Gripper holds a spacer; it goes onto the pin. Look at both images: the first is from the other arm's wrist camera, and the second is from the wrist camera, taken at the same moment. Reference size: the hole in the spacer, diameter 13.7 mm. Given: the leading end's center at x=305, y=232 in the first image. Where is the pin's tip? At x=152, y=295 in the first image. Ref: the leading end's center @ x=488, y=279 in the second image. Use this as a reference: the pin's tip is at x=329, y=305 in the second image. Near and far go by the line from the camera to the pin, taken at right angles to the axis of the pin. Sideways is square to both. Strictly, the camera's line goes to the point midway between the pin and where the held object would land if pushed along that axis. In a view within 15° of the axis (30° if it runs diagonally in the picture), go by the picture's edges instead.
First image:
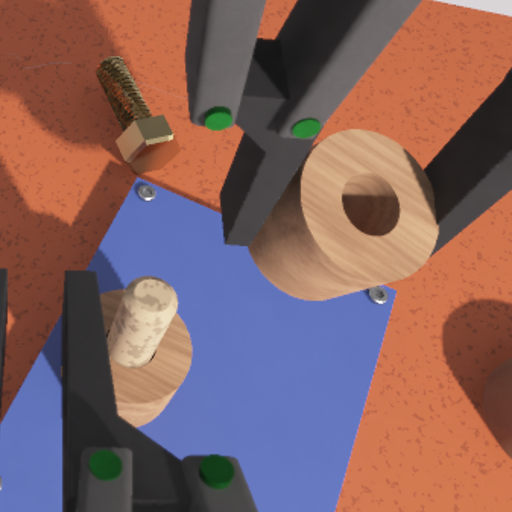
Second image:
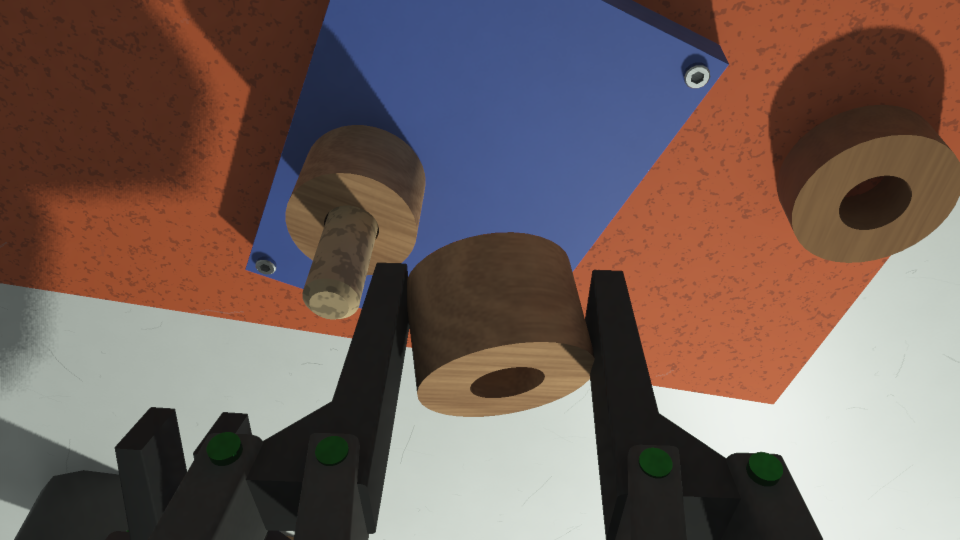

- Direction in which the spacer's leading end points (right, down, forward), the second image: [-0.16, -0.84, 0.52]
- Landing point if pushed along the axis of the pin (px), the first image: x=294, y=247
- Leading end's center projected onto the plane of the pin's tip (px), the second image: x=489, y=256
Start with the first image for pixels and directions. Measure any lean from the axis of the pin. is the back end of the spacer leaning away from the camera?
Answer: no
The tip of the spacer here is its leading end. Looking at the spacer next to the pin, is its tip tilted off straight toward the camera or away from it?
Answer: Its tip is tilted off away from the camera.
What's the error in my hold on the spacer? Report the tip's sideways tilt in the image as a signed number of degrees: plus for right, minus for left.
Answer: -18°
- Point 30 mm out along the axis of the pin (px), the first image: x=185, y=223
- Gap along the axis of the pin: 7.0 mm
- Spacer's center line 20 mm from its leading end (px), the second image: x=505, y=373
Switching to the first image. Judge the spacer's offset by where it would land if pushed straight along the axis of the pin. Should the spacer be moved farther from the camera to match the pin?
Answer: No
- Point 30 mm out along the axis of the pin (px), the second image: x=296, y=419
